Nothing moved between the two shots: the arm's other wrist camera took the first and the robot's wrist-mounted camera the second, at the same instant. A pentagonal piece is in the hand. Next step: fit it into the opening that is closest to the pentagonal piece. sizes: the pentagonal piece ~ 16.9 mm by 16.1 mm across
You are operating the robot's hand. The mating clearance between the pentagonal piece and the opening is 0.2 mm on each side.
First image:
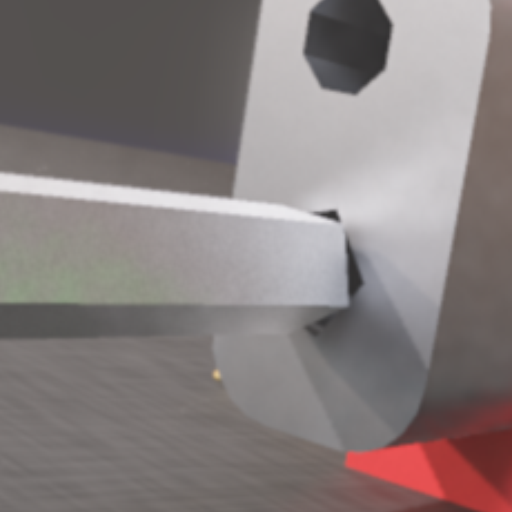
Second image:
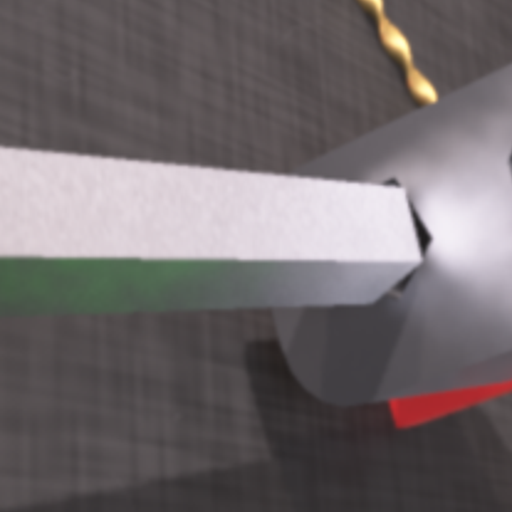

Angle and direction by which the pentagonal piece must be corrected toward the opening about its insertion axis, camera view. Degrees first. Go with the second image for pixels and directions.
20° counterclockwise

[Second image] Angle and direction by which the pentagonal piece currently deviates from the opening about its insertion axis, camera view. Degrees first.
20° clockwise
